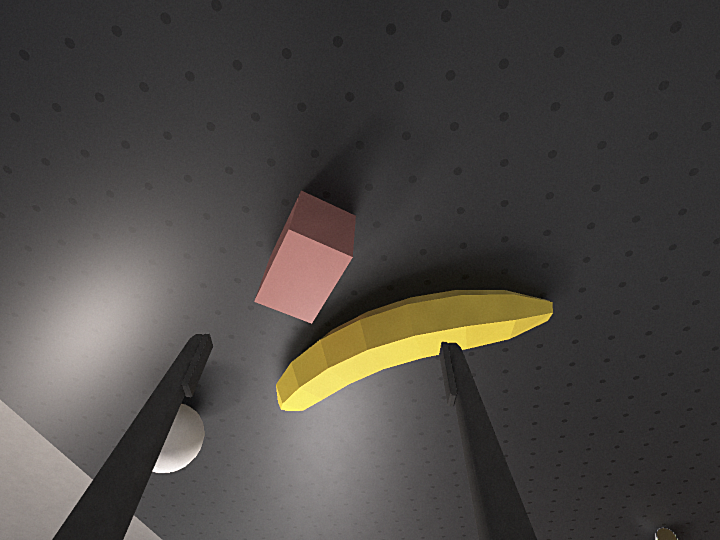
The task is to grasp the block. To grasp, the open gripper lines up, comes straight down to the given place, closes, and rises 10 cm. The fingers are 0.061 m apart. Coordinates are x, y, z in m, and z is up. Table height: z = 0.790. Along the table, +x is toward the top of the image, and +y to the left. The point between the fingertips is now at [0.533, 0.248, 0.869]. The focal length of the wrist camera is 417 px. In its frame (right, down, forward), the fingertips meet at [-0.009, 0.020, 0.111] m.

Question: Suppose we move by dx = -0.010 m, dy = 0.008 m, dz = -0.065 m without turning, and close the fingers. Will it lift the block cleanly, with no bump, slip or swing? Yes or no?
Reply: Yes
